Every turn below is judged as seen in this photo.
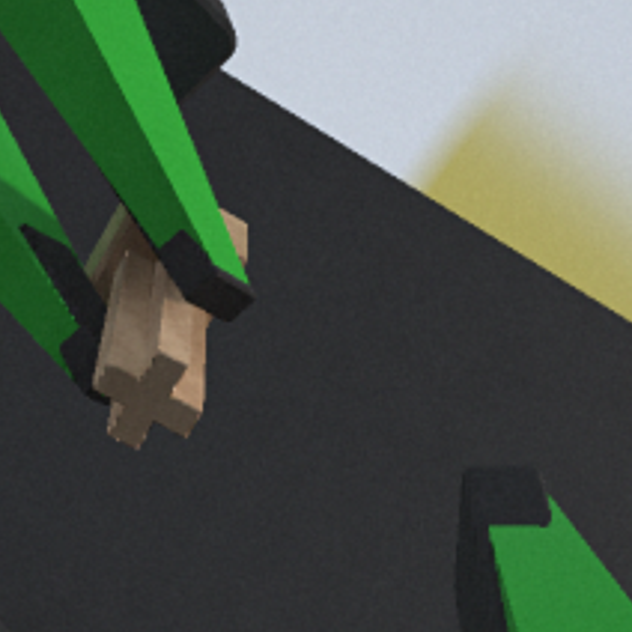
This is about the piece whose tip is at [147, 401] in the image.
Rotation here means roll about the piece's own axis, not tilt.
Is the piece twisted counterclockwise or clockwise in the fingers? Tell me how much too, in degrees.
Counterclockwise, 15.2 degrees
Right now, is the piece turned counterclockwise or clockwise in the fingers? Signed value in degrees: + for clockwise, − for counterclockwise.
-15.2
